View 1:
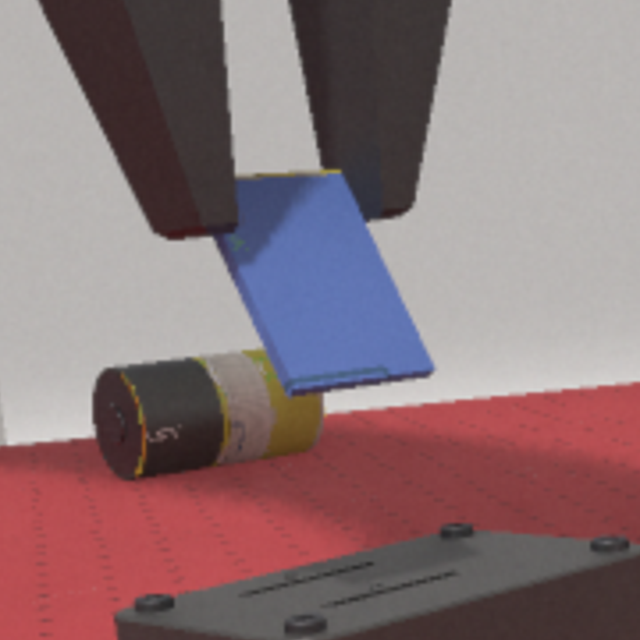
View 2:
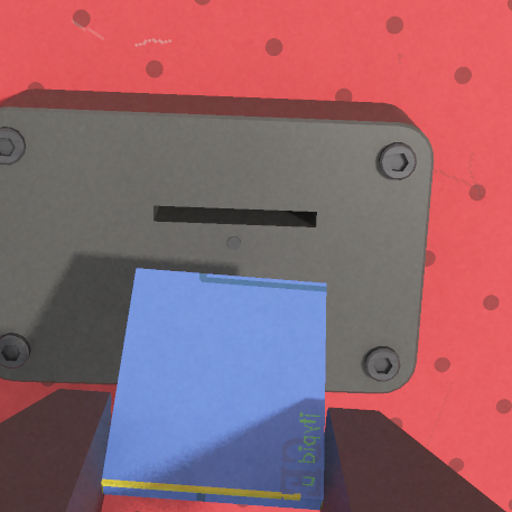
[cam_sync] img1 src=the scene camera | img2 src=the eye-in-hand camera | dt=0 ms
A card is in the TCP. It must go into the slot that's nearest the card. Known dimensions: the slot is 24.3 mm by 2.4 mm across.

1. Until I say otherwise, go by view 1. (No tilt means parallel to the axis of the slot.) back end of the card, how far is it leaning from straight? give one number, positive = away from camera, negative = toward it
+26°
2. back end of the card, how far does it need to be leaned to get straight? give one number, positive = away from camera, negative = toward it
-26°
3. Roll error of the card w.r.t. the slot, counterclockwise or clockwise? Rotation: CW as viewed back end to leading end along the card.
clockwise
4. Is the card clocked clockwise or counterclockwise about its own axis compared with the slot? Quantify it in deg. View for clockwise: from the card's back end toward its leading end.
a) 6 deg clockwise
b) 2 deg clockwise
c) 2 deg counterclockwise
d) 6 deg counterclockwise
b
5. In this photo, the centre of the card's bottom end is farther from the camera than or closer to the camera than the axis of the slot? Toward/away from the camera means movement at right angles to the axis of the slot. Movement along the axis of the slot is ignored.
farther
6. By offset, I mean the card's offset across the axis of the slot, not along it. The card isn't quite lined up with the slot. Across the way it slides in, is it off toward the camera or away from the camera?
away
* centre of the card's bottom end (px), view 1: (364, 383)
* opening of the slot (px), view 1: (394, 588)
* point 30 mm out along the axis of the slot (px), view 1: (372, 364)
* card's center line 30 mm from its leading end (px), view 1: (271, 189)
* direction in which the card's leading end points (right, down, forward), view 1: [0.42, 0.90, -0.13]
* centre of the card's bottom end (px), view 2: (231, 280)
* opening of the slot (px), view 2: (235, 216)
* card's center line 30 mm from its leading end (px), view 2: (213, 482)
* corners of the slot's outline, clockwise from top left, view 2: (153, 205), (317, 211), (316, 227), (153, 221)
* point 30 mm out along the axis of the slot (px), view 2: (231, 270)
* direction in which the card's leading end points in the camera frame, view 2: [0.04, -0.76, 0.65]
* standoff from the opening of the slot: 27.5 mm
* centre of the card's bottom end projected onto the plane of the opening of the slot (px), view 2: (235, 229)
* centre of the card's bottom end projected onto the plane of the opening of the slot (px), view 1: (384, 587)
